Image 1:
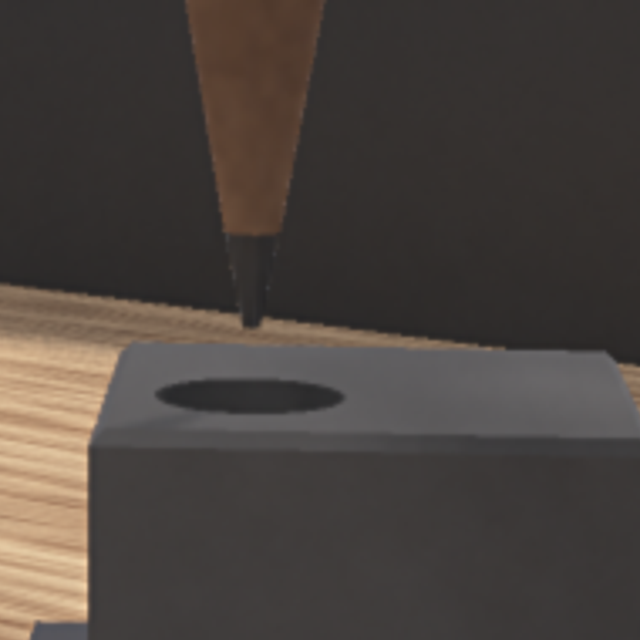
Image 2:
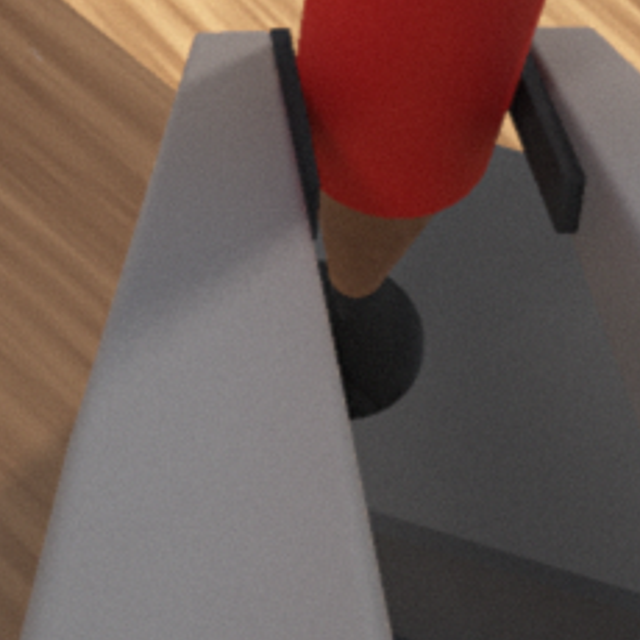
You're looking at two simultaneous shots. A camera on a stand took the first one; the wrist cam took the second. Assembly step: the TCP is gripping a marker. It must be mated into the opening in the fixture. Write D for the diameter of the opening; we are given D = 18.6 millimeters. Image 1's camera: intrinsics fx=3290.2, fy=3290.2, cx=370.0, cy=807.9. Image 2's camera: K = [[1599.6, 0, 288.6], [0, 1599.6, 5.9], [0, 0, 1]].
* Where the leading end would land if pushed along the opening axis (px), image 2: (339,339)
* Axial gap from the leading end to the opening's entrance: 6.7 mm
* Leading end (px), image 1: (251,327)
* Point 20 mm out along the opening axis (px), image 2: (360,251)
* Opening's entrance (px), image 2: (339,337)
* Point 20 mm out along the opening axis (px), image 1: (252,187)
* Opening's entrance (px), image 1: (249,395)
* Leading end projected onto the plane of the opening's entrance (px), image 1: (250,396)
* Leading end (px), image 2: (345,312)
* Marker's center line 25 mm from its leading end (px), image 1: (254,62)
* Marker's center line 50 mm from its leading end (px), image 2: (411,40)
